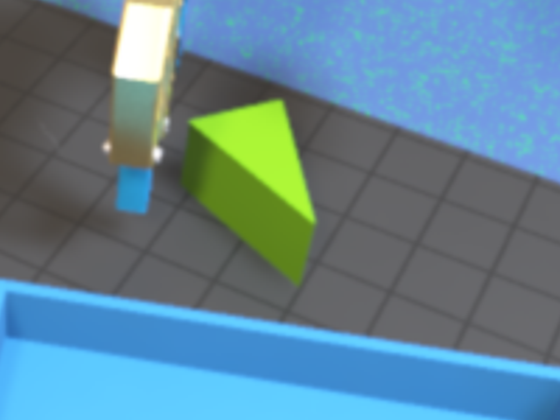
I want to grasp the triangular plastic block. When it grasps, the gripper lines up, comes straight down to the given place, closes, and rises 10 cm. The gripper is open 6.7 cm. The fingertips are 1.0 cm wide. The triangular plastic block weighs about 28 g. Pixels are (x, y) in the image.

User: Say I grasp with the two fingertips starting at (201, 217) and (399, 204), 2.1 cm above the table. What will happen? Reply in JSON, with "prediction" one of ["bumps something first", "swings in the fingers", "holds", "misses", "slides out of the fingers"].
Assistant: {"prediction": "holds"}
